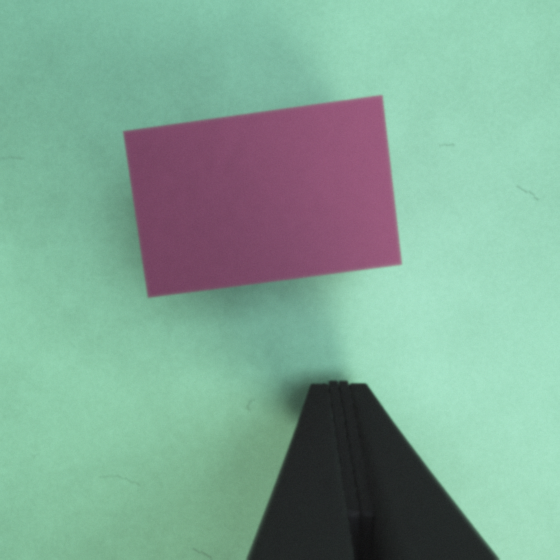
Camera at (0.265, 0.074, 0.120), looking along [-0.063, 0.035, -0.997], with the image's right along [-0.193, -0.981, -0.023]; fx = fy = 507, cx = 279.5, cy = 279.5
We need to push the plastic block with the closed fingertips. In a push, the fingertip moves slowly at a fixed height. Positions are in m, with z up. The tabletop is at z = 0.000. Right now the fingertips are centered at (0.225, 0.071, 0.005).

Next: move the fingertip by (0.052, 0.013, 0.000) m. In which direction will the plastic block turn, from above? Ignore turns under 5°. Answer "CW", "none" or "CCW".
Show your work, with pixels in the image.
The push goes from (337, 413) to (235, 199).
In the image, it goes mostly up.
The center of mass is at (267, 205). Projected to the push's height, it's at (270, 210).
The push's line passes left of the center of mass.
Pushing up, left of the center of mass, turns it clockwise.
Answer: CW

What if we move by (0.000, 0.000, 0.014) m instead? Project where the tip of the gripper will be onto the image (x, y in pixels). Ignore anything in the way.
(343, 435)
